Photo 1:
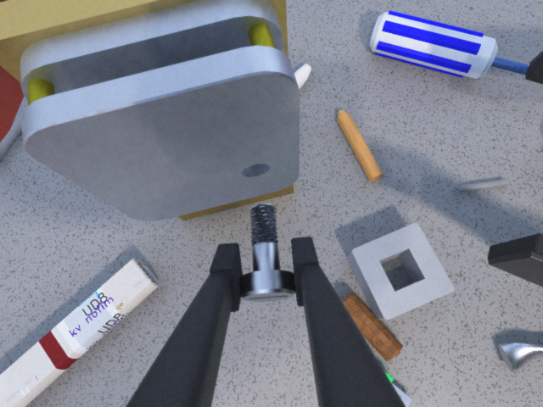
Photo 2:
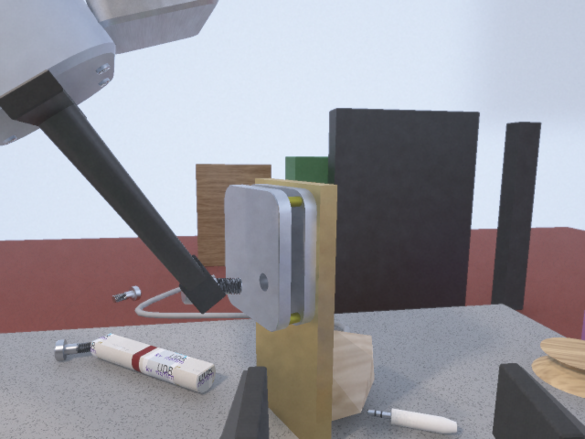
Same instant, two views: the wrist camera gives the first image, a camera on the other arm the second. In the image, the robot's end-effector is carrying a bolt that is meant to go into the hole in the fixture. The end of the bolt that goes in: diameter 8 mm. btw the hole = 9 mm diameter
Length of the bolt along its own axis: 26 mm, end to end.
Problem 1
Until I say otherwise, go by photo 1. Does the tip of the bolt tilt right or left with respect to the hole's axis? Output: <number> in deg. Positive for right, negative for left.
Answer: +9
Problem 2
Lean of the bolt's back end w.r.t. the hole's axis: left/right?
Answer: left
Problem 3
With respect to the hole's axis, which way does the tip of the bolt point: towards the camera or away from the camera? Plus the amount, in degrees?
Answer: away, 6°
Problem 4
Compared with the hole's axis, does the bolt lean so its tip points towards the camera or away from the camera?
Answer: away
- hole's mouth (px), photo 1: (255, 170)
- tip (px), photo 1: (262, 208)
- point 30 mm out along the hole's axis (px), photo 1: (278, 264)
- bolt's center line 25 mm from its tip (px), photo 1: (268, 292)
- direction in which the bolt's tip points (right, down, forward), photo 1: [-0.07, -0.91, 0.41]
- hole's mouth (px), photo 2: (263, 282)
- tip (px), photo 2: (240, 286)
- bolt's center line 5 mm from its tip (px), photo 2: (229, 286)
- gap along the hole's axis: 12 mm
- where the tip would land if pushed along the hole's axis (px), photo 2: (263, 281)
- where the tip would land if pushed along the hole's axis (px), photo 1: (253, 171)
